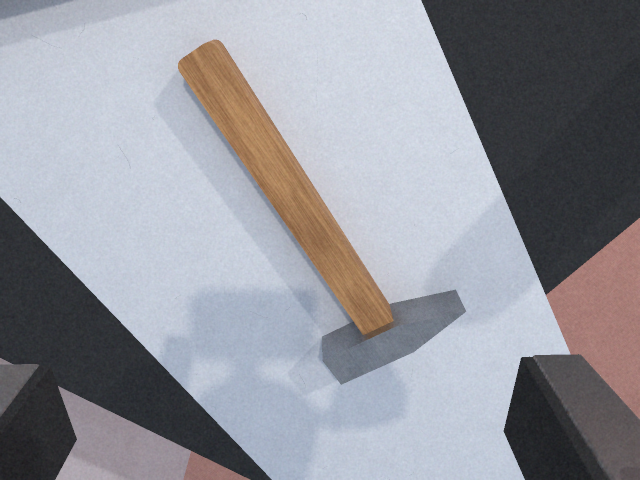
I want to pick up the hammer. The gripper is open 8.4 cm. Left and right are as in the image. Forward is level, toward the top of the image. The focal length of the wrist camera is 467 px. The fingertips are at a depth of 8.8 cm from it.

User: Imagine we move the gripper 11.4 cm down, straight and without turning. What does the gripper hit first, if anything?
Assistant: Nothing
